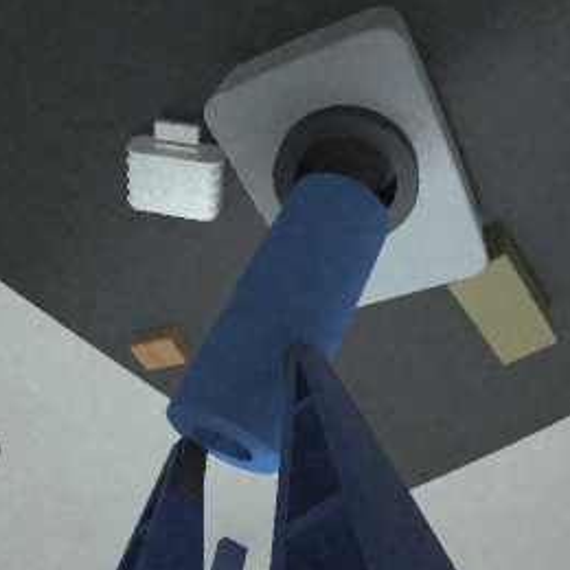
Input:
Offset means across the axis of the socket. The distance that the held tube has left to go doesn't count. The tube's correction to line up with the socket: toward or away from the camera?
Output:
Toward
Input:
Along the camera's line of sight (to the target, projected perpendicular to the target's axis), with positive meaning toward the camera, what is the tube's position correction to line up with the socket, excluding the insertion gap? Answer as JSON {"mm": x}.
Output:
{"mm": 3}
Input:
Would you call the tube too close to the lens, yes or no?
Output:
No
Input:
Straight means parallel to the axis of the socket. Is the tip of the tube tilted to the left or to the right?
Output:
The tip is tilted to the right.
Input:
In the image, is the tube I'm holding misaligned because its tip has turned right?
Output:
Yes
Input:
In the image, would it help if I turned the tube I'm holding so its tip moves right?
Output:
No
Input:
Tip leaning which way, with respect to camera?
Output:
Toward the camera.
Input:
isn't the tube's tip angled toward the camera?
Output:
yes
